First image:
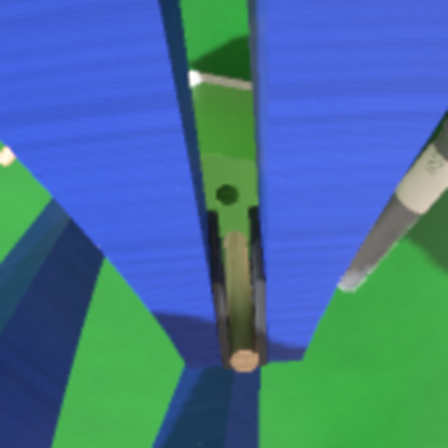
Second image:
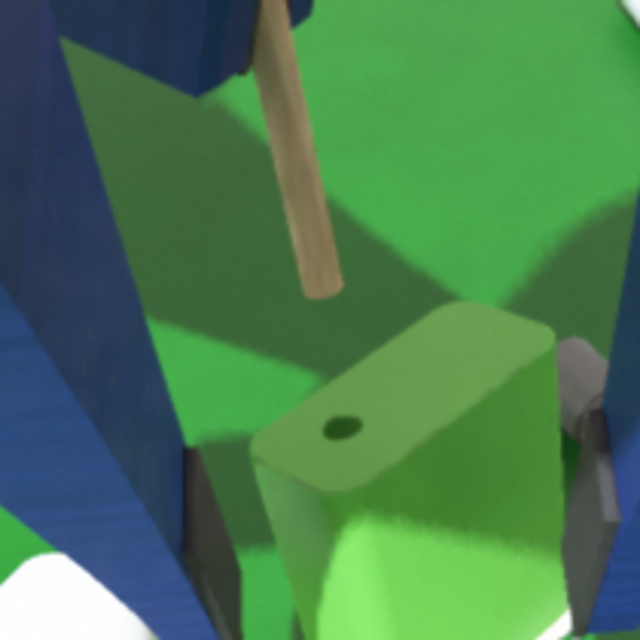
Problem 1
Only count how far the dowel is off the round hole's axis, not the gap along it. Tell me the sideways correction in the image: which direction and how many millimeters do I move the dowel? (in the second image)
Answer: Left, 1.3 mm
